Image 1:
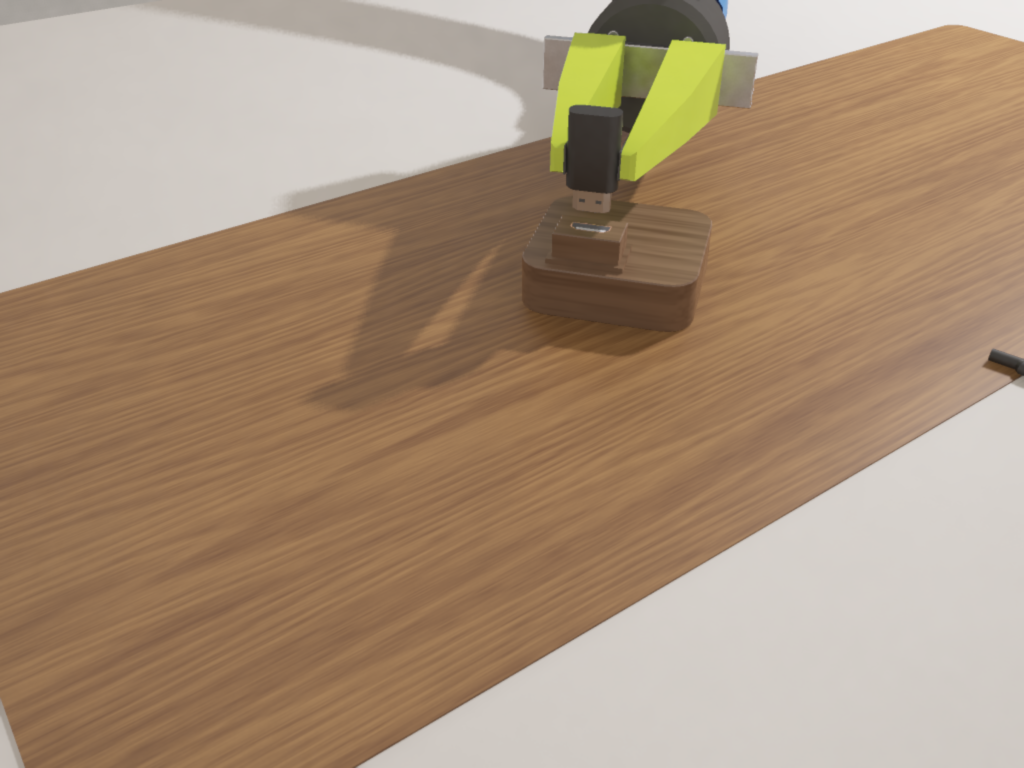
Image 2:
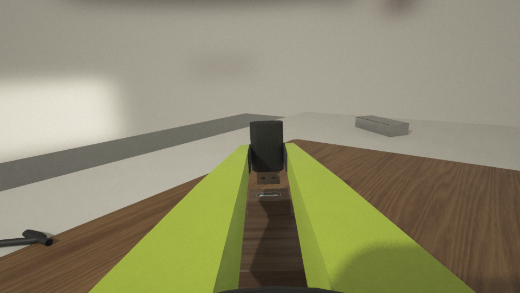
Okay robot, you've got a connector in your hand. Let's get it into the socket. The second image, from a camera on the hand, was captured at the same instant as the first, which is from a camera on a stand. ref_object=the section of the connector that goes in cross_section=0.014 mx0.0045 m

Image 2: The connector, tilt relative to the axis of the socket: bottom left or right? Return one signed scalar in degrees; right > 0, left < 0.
0

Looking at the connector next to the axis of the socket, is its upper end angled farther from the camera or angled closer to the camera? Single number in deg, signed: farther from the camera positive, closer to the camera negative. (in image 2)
0

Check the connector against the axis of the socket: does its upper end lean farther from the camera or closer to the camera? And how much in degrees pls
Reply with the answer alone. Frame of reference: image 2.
0°

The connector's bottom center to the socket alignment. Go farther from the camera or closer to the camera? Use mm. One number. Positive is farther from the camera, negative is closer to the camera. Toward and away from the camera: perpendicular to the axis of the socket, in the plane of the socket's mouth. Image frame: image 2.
0.0

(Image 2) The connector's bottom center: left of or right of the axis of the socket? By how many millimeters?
Right, 0.2 mm

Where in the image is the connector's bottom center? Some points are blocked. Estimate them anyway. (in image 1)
(590, 209)

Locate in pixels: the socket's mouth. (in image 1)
(590, 227)

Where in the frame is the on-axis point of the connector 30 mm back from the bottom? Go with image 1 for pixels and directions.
(594, 132)

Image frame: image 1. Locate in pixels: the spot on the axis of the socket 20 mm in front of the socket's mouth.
(592, 178)

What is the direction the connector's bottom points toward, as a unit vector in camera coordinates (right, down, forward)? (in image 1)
[0.00, 0.81, 0.59]

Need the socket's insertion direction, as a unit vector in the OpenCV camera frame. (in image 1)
[0.00, 0.81, 0.59]

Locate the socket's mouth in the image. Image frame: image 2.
(268, 194)

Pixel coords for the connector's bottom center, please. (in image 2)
(268, 182)

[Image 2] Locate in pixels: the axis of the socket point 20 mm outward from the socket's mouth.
(267, 164)

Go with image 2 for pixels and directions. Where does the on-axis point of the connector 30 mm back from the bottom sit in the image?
(266, 135)

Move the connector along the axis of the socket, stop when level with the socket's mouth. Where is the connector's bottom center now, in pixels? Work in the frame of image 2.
(268, 194)

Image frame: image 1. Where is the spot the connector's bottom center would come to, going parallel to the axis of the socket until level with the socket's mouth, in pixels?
(590, 227)

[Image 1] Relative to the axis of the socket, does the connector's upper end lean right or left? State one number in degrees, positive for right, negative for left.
0
